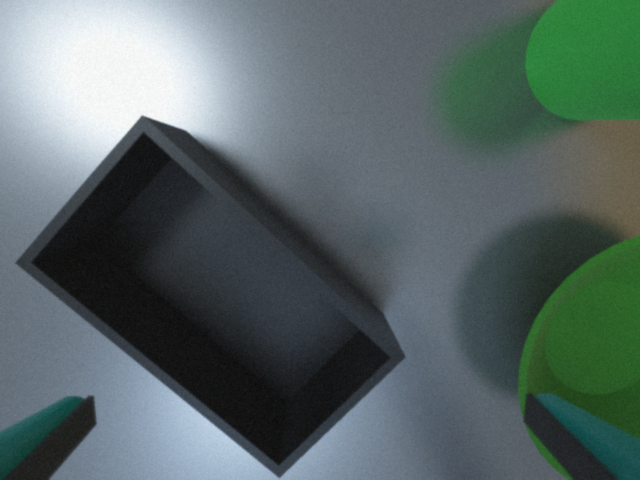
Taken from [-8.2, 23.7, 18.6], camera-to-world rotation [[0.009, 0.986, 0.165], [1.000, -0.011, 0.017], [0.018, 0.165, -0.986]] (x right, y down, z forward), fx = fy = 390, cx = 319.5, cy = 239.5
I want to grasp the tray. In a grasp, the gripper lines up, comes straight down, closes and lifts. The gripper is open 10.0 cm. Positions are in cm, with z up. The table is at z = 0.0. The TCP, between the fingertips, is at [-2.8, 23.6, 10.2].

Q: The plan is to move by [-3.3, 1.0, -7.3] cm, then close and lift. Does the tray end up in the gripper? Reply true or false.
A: true
